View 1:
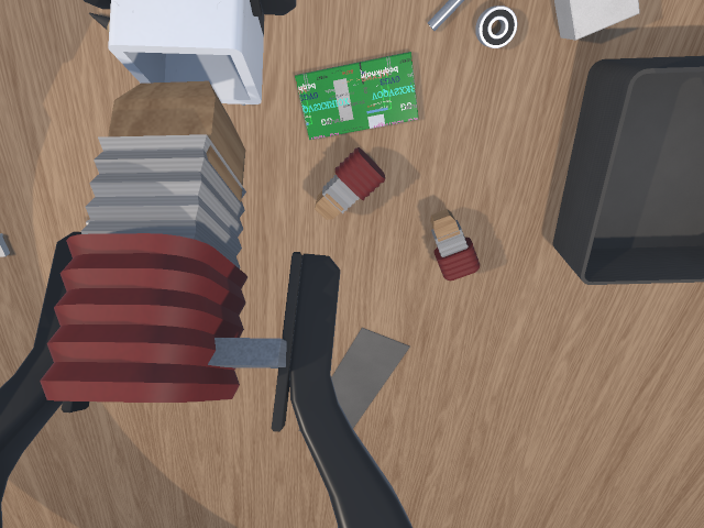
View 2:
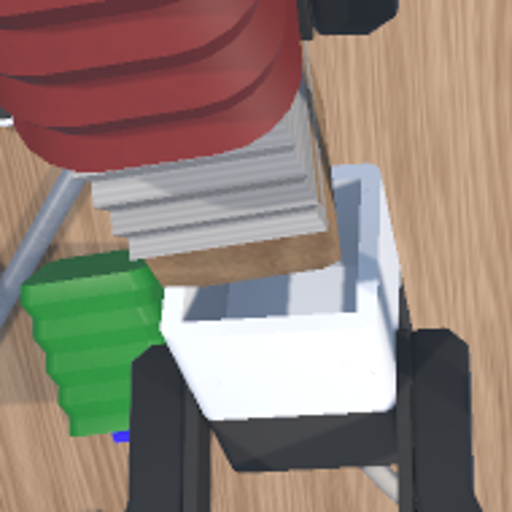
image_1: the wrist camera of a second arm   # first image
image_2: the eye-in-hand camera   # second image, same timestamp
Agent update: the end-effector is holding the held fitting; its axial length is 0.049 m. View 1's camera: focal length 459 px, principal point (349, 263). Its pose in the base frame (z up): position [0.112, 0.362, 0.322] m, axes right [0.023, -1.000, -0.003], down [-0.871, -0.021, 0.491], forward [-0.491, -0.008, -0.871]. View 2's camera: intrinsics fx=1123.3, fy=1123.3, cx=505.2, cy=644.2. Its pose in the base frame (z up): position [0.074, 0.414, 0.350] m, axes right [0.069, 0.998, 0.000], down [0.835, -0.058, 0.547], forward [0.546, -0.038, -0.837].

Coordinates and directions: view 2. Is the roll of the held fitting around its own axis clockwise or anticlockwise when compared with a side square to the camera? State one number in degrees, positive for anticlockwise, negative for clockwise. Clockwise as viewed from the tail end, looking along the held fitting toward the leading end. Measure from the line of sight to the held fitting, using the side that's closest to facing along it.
-17

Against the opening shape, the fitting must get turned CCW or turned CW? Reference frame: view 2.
CW

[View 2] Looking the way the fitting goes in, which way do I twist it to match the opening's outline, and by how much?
Clockwise, 6°

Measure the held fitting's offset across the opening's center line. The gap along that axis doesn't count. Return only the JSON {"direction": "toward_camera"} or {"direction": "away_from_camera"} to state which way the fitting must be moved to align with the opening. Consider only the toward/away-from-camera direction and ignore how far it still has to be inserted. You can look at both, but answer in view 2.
{"direction": "away_from_camera"}

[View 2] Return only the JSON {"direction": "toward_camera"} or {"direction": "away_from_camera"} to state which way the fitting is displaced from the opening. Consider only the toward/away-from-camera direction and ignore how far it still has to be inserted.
{"direction": "toward_camera"}

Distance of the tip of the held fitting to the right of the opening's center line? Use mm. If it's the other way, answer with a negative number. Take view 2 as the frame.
-1

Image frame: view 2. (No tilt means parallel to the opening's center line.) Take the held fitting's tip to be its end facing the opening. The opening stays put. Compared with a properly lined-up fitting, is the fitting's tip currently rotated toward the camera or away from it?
The tip is rotated 11° away from the camera.

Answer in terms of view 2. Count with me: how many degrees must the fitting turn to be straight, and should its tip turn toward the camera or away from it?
11 degrees, toward the camera.

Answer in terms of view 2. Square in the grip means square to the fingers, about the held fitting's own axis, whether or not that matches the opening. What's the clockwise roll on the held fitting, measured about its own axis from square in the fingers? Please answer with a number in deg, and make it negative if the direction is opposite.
-6

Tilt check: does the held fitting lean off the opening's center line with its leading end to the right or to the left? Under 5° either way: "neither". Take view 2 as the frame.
neither
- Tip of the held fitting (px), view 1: (189, 103)
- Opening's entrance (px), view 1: (193, 78)
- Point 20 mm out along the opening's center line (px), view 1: (188, 189)
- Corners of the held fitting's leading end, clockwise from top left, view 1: (140, 83), (208, 80), (231, 120), (171, 122)
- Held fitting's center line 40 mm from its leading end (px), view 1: (159, 336)
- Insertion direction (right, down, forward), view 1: [0.02, -1.00, 0.07]
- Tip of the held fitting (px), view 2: (258, 223)
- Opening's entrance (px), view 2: (273, 248)
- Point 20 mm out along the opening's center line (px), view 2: (213, 73)
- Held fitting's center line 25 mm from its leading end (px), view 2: (165, 23)
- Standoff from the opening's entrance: 5 mm
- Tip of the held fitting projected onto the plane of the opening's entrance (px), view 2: (272, 263)
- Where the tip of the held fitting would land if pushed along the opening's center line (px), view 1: (190, 73)

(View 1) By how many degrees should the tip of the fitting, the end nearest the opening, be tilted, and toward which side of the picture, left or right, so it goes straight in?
4° to the left

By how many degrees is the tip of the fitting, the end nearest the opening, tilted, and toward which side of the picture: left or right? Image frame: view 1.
4° to the right

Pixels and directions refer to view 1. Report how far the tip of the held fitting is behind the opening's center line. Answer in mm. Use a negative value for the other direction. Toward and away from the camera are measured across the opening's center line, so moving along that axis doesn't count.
-2

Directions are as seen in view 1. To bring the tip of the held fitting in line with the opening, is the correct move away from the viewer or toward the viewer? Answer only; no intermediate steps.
Away
